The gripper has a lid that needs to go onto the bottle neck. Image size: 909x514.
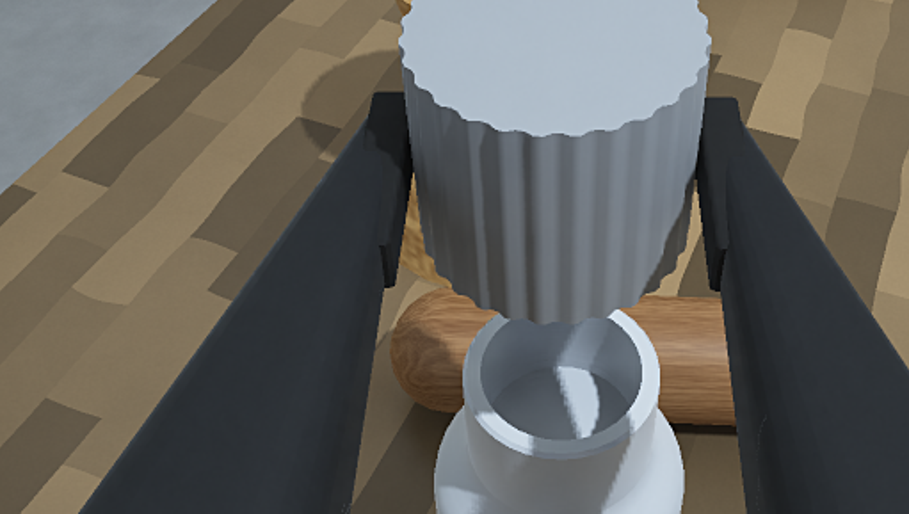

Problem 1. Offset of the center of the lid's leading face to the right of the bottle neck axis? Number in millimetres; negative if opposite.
-1

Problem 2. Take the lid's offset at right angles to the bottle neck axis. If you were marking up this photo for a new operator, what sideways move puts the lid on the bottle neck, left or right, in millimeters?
Right, 1 mm

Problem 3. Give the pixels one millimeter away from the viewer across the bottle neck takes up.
5.4

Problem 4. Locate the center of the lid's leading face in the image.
(555, 216)

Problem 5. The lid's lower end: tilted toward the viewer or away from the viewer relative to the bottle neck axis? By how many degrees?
away, 1°

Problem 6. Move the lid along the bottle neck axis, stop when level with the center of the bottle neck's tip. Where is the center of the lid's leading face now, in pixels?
(553, 382)

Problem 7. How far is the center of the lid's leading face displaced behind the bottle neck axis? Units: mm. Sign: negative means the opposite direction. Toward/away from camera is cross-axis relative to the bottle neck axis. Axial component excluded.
-2

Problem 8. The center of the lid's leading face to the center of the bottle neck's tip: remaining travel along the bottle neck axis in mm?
36 mm

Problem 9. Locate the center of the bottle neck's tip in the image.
(561, 368)

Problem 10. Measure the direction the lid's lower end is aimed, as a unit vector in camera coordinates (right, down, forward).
[-0.02, 0.75, 0.66]
